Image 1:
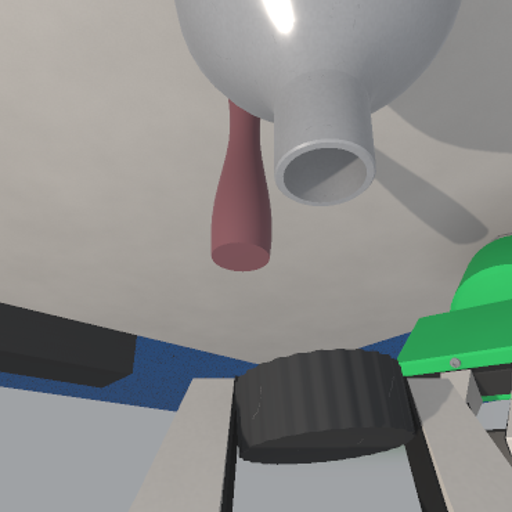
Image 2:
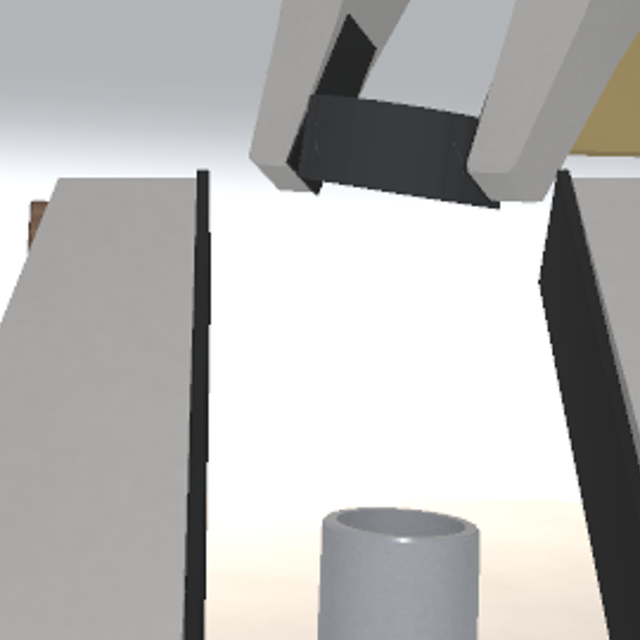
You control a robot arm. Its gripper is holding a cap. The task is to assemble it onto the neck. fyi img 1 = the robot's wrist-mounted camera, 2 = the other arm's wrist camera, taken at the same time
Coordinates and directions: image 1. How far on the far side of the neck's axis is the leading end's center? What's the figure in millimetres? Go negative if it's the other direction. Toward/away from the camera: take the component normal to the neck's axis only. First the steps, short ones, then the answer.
Image 1: leading end at [317, 380], neck at [324, 177]
Image 2: leading end at [397, 193], neck at [401, 522]
Let g be the gap along the axis, d the offset away from image 1's camera, and s the offset to the right in image 1
s ≈ -2.8 mm
In image 1 it looks 32.1 mm out along the axis: 0.78 g + 0.62 d + 0.01 s = 32.1
In image 2 it looks 41.7 mm out along the axis: 0.98 g - 0.17 d - 0.08 s = 41.7
Solving: g = 42.1 mm, d = -1.2 mm
Final answer: -1.2
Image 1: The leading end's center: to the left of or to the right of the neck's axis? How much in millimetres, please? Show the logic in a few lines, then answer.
Leading end at [317, 380], neck at [324, 177]
Gap along the axis ≈ 42.0 mm
Pushed straight on, it lands at [310, 174]
Its miss has a component of 14.2 px left
Scale that way ≈ 5.03 px/mm
Offset = 14.2 / 5.03 = 2.8 mm
Final answer: 2.8 mm left
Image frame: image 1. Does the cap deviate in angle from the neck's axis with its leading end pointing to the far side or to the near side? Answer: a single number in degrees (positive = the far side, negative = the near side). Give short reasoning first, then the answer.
If it were straight, the cap would be seen about 75° from end-on
It's seen about 72° from end-on
Its tail end leans 75 - 72 = 3° to the near side, so its leading end points to the far side
Final answer: 3
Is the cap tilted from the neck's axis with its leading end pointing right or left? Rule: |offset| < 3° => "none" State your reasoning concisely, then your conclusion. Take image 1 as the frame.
Leading end at [317, 380]
10 mm back along its center line: [325, 441]
If it were straight, that would be at [319, 442]
The difference has a component of 6.2 px right
At about 6.4 px/mm, that's 6.2 / 6.4 = 1.0 mm
Its tail end leans asin(1.0 / 10) = 6° that way, so its leading end points left
Final answer: Left
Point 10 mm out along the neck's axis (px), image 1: [326, 219]
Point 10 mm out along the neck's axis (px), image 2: [403, 442]
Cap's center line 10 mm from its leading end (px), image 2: [408, 119]
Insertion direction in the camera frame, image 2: [-0.05, 0.99, -0.14]
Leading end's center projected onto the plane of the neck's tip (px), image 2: [385, 517]
